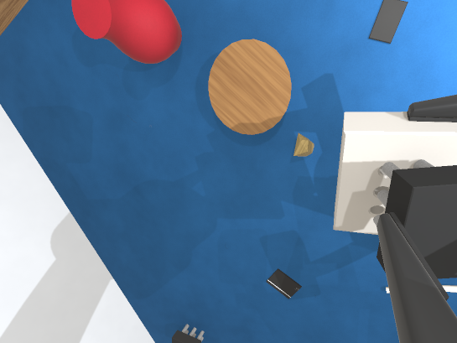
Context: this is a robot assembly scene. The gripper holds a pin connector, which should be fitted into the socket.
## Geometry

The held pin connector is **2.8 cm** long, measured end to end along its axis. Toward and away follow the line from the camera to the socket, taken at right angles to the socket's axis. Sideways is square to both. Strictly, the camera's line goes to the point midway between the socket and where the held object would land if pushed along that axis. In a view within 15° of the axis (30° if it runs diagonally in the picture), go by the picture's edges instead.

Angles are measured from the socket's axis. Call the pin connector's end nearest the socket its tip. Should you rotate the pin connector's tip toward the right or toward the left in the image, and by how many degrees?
Toward the right, 20°
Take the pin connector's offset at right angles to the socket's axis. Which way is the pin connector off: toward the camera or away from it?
Toward the camera, 5.2 mm.
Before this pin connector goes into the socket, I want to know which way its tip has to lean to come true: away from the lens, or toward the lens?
Toward the lens
